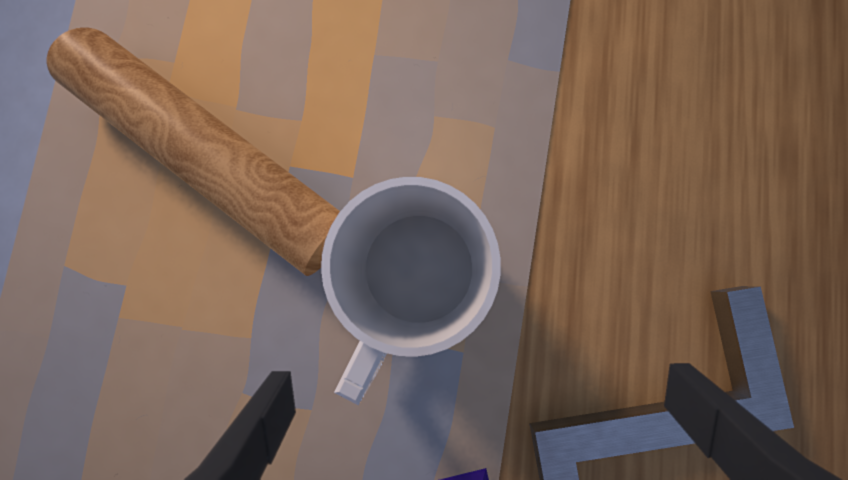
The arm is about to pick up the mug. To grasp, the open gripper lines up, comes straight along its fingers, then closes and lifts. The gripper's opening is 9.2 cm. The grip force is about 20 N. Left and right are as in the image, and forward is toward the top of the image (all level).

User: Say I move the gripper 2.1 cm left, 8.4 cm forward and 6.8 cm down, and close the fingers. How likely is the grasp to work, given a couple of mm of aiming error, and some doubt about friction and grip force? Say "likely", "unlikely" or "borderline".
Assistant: unlikely

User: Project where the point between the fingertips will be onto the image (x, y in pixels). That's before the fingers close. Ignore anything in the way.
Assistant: (409, 145)

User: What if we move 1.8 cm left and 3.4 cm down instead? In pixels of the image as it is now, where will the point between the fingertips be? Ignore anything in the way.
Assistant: (411, 360)

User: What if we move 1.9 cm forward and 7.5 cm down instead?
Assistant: (459, 295)

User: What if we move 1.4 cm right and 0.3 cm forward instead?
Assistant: (535, 377)

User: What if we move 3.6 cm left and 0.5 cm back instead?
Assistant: (333, 408)

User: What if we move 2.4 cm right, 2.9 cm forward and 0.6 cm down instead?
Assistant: (563, 269)

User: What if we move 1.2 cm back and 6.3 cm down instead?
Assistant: (461, 377)

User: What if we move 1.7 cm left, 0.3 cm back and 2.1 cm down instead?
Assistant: (414, 378)

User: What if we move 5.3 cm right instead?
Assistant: (696, 390)
